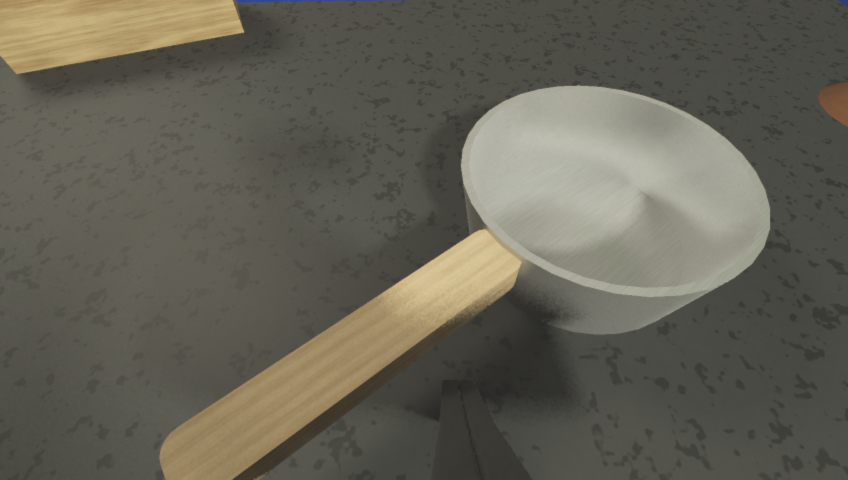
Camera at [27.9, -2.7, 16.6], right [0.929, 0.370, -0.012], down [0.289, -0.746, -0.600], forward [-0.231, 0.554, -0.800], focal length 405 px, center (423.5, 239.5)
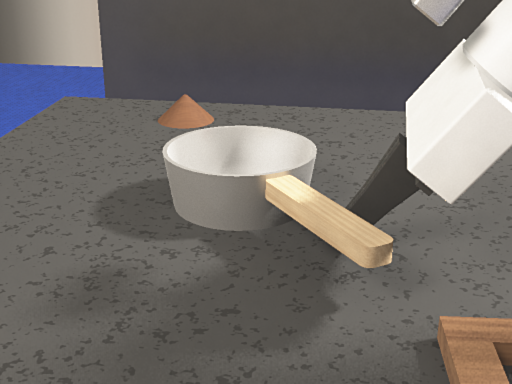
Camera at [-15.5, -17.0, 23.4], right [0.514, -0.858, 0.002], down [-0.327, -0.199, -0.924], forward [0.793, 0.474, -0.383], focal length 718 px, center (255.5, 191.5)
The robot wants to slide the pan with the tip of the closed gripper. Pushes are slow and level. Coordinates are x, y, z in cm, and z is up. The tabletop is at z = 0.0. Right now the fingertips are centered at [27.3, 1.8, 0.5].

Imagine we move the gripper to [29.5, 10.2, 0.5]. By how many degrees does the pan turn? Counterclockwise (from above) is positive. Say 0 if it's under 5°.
0

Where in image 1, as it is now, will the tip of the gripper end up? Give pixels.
[558, 250]

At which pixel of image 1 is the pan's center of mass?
[571, 223]

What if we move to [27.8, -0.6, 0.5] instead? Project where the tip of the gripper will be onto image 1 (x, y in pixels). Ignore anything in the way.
[448, 473]

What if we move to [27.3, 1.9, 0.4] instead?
[458, 398]

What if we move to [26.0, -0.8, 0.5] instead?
[398, 457]
